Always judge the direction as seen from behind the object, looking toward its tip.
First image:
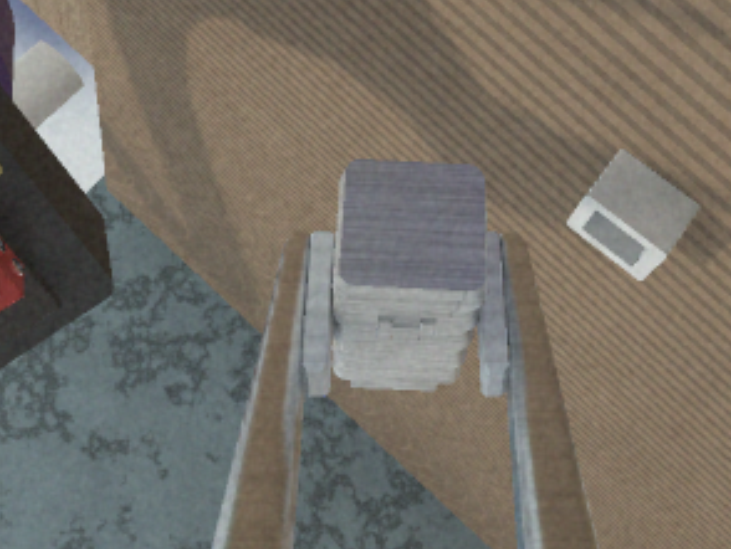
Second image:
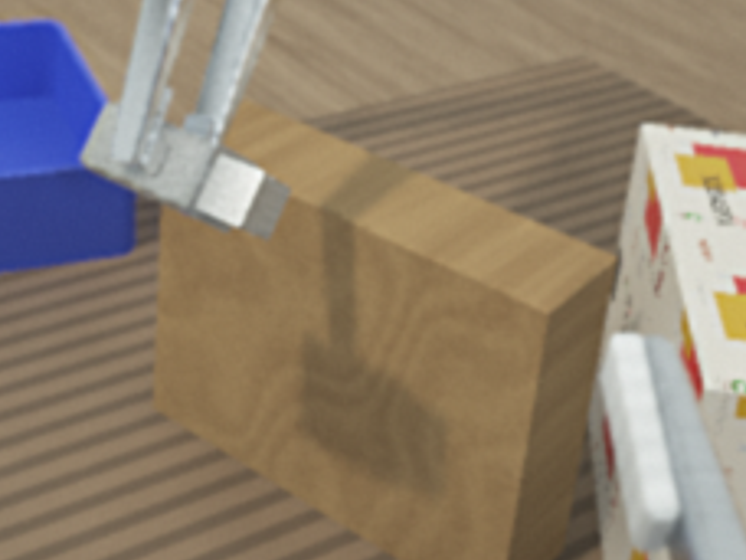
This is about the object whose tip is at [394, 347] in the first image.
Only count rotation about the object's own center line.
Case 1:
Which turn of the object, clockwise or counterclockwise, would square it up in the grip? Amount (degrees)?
Counterclockwise, 2°
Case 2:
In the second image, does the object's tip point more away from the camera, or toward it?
Toward
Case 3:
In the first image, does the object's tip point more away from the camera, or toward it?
Away
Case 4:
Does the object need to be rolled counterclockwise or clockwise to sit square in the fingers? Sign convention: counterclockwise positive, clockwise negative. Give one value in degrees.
+2
